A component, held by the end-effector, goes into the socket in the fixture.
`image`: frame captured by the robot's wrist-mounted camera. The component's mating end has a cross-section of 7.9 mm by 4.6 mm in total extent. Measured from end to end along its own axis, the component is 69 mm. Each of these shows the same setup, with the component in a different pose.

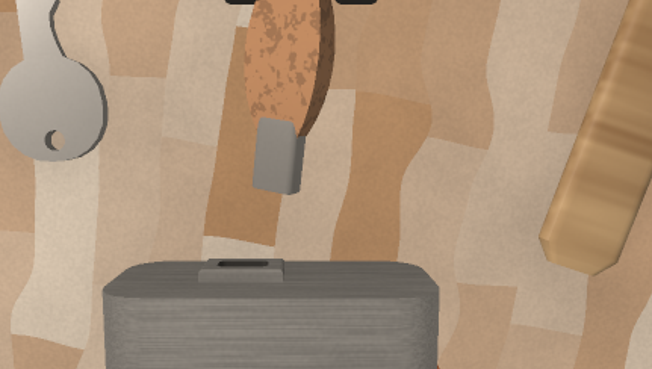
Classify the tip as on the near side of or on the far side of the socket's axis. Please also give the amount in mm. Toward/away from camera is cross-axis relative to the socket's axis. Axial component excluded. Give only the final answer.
5.7 mm to the far side
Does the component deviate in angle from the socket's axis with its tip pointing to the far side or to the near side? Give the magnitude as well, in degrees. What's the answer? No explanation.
7 degrees to the far side
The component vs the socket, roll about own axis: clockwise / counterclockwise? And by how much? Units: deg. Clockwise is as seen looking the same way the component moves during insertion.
26 degrees clockwise
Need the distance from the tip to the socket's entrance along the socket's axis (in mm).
11.9

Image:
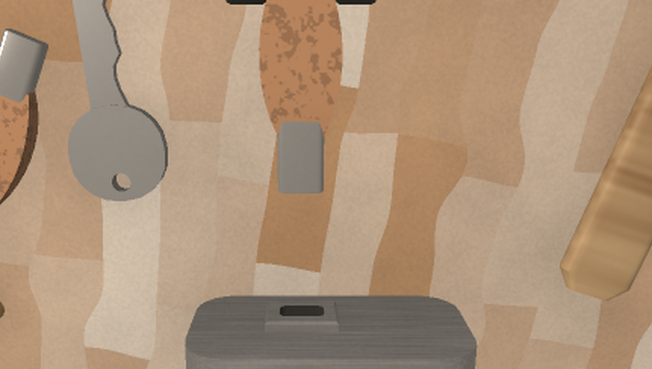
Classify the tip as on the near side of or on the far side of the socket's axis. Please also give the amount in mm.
3.1 mm to the near side
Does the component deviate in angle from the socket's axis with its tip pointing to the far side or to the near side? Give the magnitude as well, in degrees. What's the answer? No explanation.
0 degrees
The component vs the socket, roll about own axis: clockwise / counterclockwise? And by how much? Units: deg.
0 degrees
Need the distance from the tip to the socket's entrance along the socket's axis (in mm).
24.3

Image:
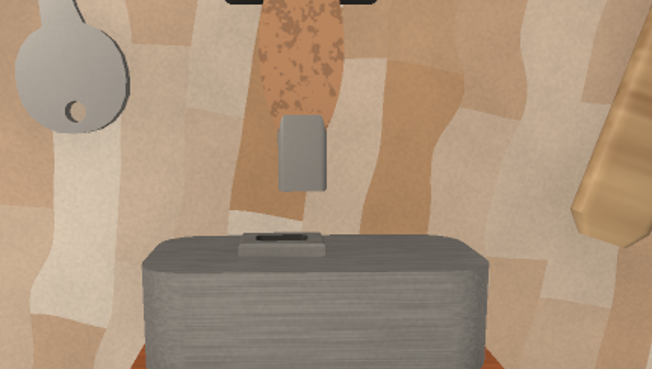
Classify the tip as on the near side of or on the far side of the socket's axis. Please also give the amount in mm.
3.7 mm to the far side
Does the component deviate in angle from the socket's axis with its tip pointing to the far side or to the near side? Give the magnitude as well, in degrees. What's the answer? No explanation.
3 degrees to the near side
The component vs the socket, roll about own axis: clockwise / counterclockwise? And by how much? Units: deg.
2 degrees clockwise
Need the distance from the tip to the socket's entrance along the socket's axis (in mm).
7.2

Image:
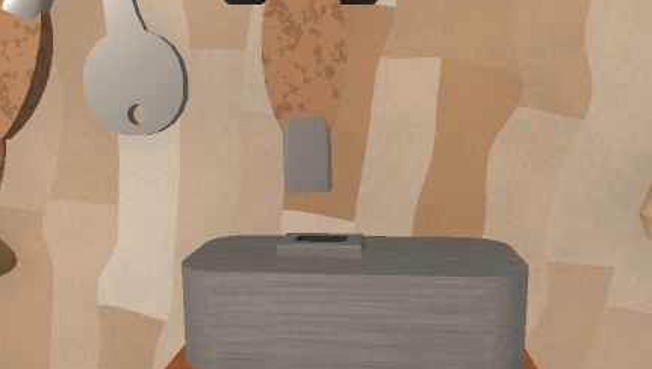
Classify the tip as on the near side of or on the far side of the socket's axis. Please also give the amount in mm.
4.2 mm to the far side
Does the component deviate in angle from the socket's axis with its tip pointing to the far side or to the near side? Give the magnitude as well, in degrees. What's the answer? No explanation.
1 degree to the near side
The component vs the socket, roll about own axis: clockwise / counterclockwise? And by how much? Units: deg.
7 degrees counterclockwise
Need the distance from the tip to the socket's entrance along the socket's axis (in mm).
7.3

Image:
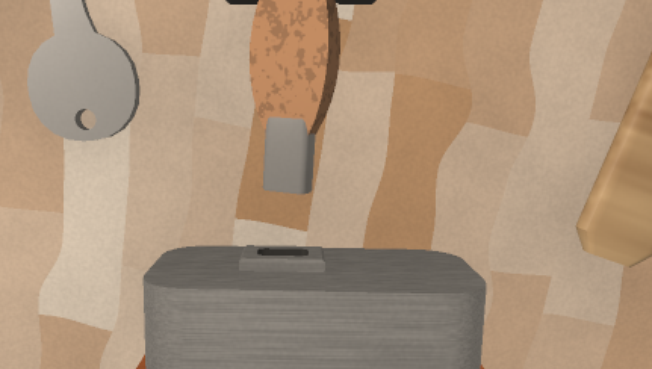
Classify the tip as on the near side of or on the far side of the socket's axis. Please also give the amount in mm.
5.7 mm to the far side
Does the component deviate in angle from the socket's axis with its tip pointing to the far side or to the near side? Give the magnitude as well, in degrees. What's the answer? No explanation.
0 degrees
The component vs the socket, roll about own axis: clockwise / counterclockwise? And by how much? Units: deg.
21 degrees clockwise
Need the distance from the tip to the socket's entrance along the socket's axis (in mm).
9.4

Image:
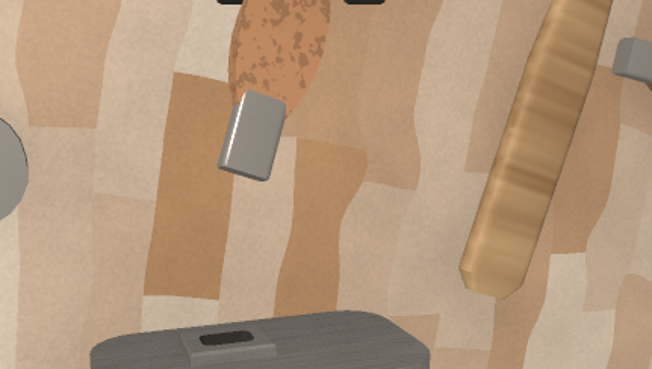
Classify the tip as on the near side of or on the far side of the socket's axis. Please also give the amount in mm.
0.7 mm to the far side
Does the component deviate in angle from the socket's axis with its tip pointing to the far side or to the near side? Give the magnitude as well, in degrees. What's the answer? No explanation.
15 degrees to the near side
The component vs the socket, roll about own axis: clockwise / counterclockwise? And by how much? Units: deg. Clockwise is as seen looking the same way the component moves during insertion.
1 degree clockwise
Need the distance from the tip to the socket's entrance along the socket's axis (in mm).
26.3

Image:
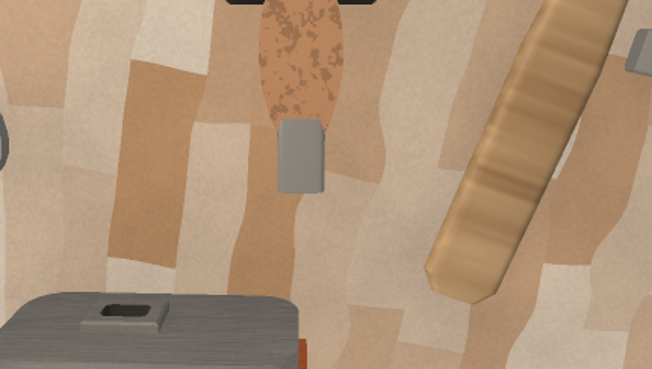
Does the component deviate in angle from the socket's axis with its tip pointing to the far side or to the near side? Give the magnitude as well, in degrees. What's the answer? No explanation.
6 degrees to the near side
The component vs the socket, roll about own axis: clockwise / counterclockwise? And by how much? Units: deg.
0 degrees
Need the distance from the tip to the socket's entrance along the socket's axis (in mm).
22.6

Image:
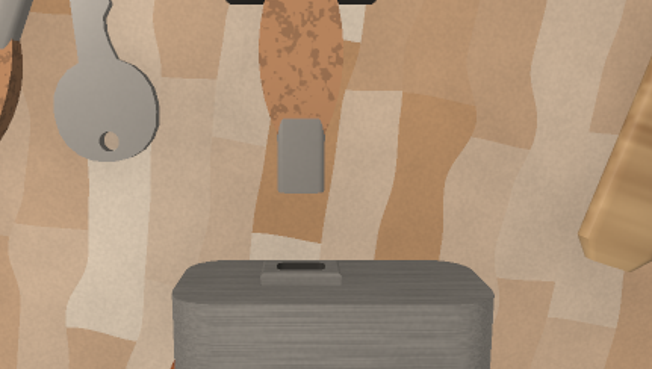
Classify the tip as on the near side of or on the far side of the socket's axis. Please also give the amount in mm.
0.0 mm
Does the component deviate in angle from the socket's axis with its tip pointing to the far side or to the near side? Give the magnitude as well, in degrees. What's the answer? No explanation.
0 degrees
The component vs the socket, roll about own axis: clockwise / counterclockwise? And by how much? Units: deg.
0 degrees
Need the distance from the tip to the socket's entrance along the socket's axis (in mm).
13.2
